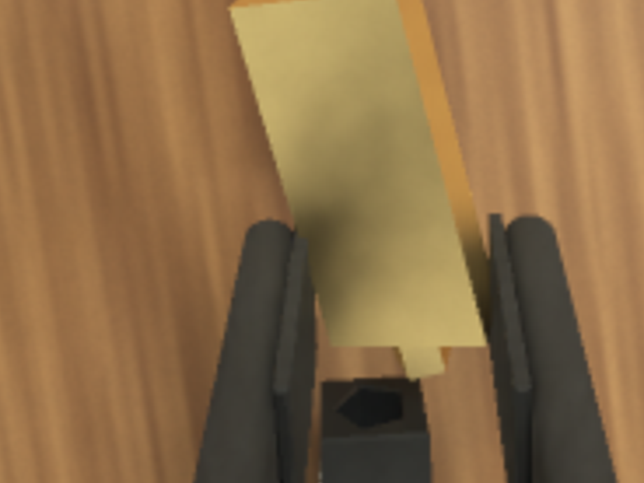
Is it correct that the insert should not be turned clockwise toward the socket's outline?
Yes

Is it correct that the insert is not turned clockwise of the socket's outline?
No

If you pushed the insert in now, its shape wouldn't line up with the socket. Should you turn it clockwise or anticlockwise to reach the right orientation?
Turn it anticlockwise.

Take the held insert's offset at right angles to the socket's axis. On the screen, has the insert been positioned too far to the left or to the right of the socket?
It has been positioned too far to the right.

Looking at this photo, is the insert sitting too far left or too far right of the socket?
It's sitting too far right.

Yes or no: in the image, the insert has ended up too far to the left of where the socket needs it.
No

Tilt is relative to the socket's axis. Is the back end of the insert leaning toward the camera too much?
Yes

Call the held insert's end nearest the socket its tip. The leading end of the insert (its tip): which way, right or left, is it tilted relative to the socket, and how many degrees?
Right, 11.6°

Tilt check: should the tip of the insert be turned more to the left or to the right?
left

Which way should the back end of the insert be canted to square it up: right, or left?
It should be canted right.
